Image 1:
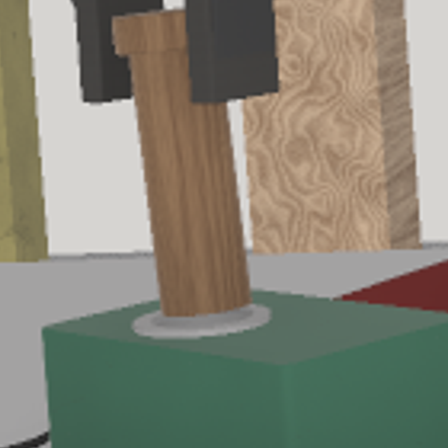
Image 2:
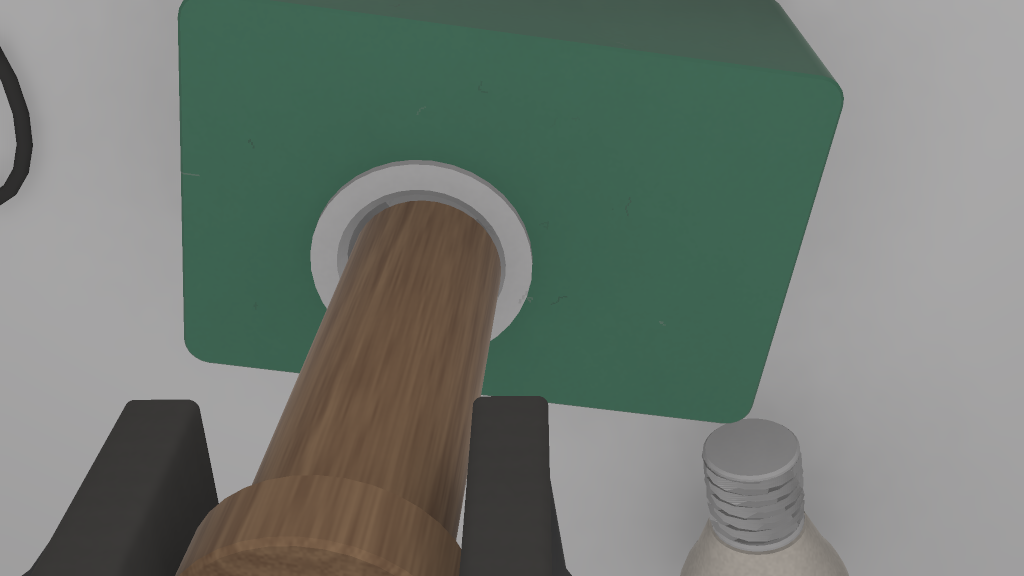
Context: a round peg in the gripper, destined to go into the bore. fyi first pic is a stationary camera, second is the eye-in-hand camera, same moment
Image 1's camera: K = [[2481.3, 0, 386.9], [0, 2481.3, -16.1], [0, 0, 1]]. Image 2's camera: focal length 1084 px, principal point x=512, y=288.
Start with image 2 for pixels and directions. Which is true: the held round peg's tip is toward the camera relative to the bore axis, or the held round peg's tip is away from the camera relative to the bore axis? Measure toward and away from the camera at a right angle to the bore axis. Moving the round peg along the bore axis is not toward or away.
Toward
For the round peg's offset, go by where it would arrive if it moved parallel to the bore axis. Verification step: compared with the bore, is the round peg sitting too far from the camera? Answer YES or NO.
NO
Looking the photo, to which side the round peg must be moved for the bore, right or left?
Left
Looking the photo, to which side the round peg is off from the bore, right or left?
Right
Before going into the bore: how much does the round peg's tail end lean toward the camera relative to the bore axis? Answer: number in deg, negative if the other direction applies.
-1
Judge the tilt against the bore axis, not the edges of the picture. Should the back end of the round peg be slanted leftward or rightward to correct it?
It should be slanted rightward.
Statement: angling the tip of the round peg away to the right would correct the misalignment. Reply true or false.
false
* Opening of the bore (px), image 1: x=201, y=316
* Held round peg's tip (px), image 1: x=206, y=307
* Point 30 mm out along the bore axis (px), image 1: x=191, y=178
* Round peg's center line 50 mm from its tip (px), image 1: x=177, y=76
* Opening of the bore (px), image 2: x=421, y=266
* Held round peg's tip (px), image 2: x=426, y=268
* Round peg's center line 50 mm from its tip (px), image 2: x=348, y=534
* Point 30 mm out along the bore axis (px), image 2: x=397, y=399
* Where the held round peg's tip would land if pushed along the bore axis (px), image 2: x=427, y=261
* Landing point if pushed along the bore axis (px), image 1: x=207, y=316
